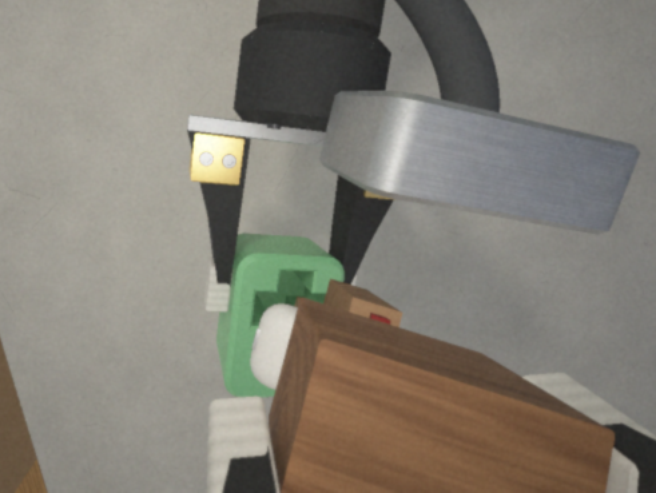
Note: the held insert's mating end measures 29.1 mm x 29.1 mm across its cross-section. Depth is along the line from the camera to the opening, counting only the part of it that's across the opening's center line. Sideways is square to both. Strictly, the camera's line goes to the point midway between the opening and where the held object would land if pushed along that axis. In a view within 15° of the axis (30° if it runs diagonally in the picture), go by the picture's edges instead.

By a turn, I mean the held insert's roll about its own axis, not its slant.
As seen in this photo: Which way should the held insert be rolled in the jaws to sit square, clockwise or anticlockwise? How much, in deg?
19 degrees anticlockwise
